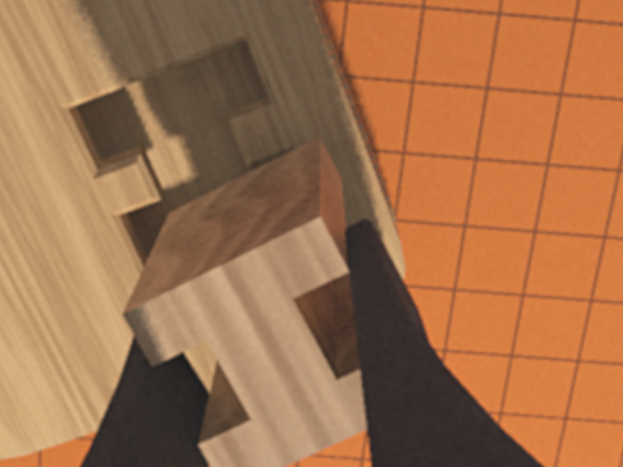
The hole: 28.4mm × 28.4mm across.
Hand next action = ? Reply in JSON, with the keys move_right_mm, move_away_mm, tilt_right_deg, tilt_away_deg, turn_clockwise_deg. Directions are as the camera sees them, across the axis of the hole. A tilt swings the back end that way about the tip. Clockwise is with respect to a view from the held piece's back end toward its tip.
{"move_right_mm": -14.6, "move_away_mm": -10.5, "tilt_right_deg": 2, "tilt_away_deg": 7, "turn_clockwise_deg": 6}

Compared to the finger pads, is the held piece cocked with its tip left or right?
Left

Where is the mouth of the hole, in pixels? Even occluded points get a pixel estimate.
(193, 162)

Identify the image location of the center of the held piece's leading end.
(283, 248)

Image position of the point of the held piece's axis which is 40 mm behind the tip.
(273, 341)

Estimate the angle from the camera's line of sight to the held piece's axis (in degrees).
16°

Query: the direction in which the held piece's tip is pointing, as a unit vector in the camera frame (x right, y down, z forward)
[0.03, -0.31, 0.95]

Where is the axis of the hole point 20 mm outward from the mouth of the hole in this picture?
(183, 211)

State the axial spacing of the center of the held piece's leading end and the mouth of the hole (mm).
4.5 mm

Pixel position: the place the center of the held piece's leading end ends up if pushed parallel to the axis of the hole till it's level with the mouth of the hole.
(283, 236)
